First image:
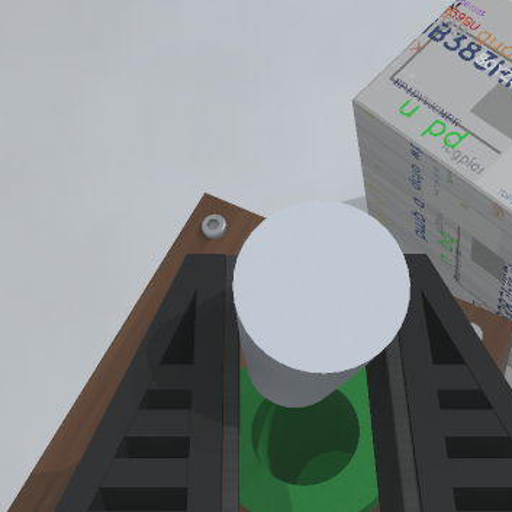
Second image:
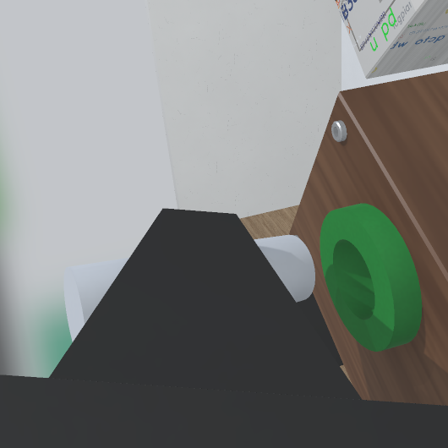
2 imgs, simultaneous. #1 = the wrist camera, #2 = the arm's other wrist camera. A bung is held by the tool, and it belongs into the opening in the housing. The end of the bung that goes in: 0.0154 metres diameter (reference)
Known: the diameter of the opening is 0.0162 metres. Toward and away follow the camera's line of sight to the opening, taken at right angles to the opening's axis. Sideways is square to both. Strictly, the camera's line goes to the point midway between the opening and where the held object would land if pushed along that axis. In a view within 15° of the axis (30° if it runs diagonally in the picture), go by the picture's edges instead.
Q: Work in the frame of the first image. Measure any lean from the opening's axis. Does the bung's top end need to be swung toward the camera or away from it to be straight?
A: The top end needs to be swung away from the camera.
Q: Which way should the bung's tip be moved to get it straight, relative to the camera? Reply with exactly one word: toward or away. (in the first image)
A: toward
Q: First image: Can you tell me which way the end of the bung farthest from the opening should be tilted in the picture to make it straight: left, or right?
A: Left
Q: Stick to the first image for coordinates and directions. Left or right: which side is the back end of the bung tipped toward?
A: Right
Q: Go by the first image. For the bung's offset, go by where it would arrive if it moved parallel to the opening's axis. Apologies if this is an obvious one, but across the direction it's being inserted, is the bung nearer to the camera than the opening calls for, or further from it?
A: further
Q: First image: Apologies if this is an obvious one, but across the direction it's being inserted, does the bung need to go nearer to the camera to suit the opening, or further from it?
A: nearer
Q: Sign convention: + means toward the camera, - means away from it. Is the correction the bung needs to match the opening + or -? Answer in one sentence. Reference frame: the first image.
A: The correction is +.
